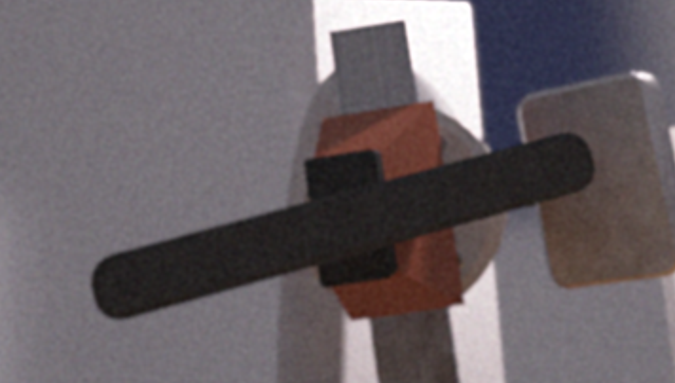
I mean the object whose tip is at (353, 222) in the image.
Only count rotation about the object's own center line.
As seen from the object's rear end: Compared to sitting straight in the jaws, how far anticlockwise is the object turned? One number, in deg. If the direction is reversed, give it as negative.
-7
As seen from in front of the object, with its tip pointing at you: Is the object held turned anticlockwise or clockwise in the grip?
Anticlockwise
